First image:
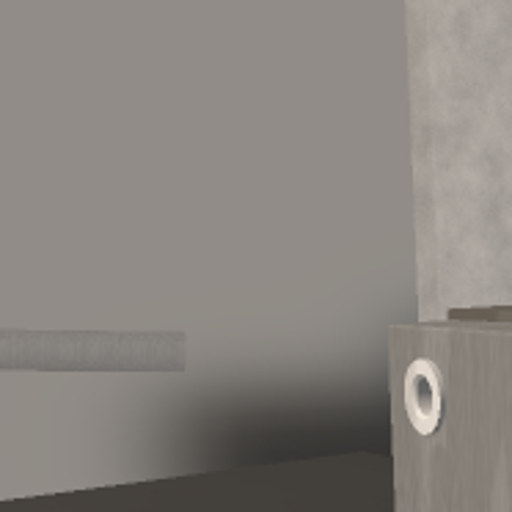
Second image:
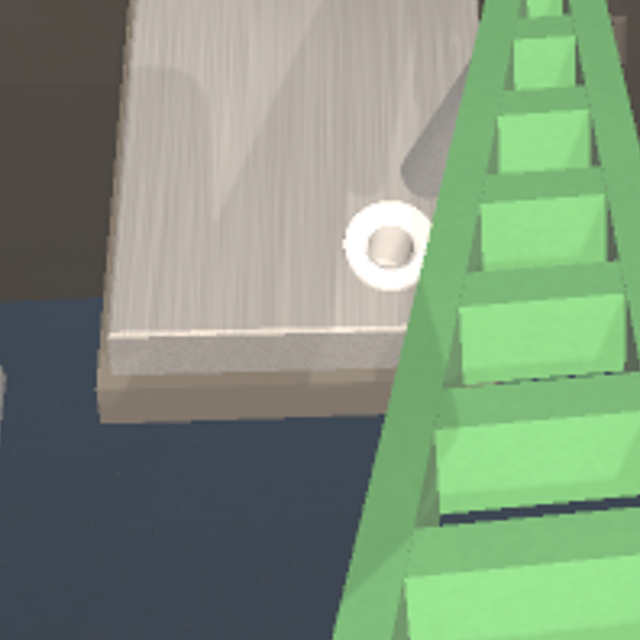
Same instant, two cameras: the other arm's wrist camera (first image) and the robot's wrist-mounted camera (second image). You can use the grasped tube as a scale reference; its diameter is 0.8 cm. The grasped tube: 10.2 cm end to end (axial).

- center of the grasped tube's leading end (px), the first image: [183, 352]
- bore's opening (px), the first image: [421, 396]
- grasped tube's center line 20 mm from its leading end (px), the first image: [81, 350]
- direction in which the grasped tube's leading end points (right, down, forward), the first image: [0.95, 0.03, 0.32]
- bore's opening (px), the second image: [391, 243]
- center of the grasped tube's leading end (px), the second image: [427, 173]
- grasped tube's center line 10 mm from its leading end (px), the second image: [446, 146]
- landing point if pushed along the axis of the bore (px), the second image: [393, 317]
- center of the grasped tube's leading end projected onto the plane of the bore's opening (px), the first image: [419, 334]

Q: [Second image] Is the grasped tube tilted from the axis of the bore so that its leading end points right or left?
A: left

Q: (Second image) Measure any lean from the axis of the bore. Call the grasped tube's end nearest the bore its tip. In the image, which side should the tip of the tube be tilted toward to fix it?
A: Right

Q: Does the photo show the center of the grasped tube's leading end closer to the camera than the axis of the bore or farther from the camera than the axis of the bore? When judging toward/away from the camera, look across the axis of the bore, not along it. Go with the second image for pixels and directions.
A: closer

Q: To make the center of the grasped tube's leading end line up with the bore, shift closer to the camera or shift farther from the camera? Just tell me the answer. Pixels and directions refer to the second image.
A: farther

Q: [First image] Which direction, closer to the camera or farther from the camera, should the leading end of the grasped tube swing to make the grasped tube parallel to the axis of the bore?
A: farther

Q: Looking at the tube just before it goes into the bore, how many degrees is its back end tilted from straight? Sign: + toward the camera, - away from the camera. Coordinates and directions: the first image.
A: -9.0°
